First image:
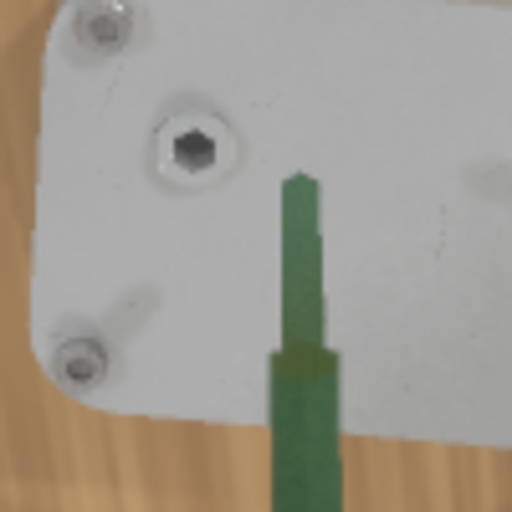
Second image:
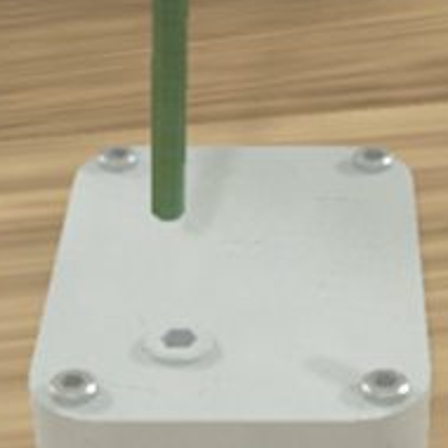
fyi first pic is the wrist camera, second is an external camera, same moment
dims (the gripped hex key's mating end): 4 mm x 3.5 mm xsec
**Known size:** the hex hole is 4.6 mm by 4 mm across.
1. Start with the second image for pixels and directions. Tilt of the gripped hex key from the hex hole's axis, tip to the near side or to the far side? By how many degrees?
0 degrees

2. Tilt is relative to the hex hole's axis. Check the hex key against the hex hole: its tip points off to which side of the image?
Left

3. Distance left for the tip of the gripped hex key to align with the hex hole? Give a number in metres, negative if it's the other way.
-0.0005

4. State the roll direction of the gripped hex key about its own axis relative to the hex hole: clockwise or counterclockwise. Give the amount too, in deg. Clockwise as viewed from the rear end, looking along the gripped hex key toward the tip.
Unclear from this view: somewhere between 1 degree counterclockwise and 30 degrees counterclockwise. I'd look again from closer, or from another side.

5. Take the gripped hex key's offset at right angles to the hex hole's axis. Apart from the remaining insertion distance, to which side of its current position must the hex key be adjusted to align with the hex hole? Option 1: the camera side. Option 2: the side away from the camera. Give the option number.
1

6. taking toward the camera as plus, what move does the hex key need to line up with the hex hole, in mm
+10.1 mm
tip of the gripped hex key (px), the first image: [299, 191]
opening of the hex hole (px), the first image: [193, 151]
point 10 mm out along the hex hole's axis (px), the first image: [189, 190]
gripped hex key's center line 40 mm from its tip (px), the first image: [304, 420]
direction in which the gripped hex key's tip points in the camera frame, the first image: [-0.01, -0.47, 0.88]
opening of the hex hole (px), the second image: [178, 338]
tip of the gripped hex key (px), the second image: [167, 214]
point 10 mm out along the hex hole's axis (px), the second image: [174, 266]
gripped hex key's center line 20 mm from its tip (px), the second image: [169, 61]
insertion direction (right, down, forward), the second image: [-0.03, 0.83, 0.56]
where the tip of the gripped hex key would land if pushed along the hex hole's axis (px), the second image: [172, 294]
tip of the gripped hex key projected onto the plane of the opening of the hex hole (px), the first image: [298, 148]

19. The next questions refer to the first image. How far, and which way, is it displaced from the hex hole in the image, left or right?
10.0 mm right

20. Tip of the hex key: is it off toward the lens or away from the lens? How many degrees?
Toward the lens, 3°

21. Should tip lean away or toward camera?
away
